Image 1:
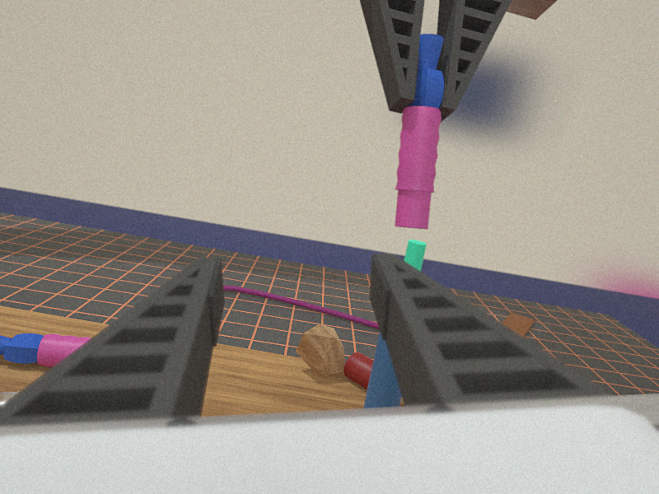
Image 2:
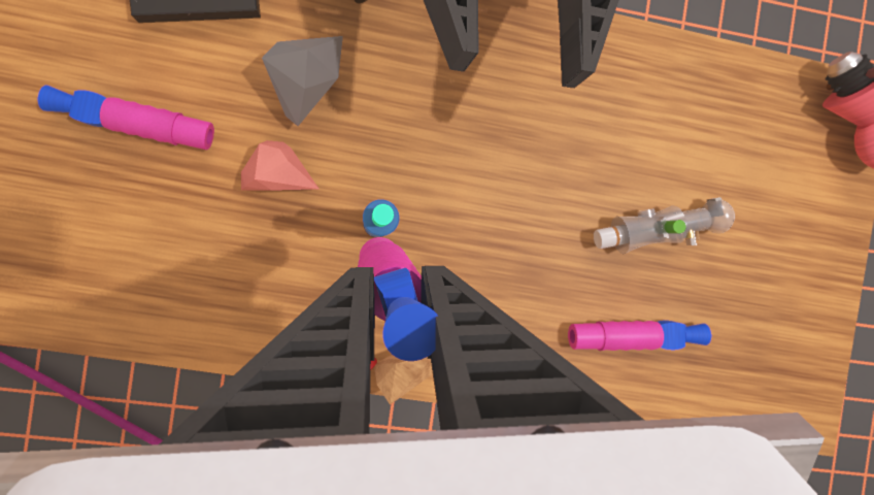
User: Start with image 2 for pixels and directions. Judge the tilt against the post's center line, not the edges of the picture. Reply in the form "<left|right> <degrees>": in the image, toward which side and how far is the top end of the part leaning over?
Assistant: right 4
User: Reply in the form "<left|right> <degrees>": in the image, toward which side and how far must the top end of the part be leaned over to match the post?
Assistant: left 4
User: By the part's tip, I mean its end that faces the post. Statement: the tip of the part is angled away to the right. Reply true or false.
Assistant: false
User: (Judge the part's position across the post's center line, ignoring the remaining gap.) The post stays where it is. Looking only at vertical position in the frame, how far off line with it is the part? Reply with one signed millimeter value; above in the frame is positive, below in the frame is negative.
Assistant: -14.1 mm
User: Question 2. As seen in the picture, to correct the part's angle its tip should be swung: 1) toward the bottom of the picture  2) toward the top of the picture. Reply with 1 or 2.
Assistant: 1
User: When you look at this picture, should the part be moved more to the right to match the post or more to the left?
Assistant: right
